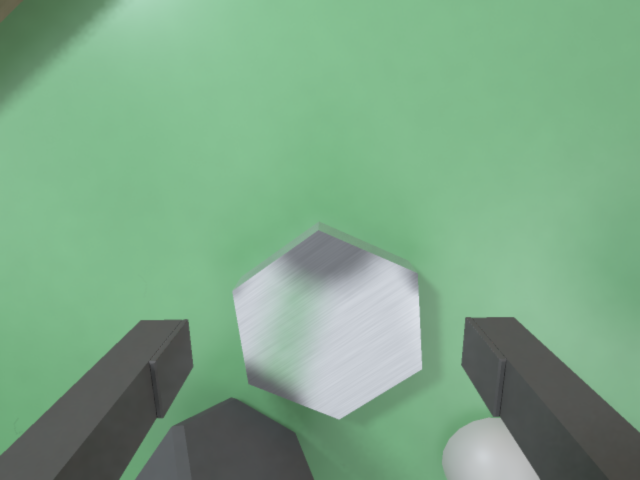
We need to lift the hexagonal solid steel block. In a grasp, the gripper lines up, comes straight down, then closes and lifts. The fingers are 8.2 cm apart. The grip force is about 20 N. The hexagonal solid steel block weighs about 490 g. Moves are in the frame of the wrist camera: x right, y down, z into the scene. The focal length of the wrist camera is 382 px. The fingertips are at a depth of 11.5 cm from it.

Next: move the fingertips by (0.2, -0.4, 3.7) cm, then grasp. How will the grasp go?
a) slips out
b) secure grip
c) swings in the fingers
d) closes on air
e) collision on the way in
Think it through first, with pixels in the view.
Open fingertips: (226, 308) and (432, 306)
Their height above the table: 0.7 cm
Way in: clear.
The fingers overlap it by 0.9 cm from their tips.
Width at the pads: 6.9 cm
Once gripped, the pads press on it about 5° from head-on.
Weight: about 490 g
Center of mass: (329, 321), 0.6 cm horizontally from the middle of where it's gripped
The pads can hold that.
Answer: b
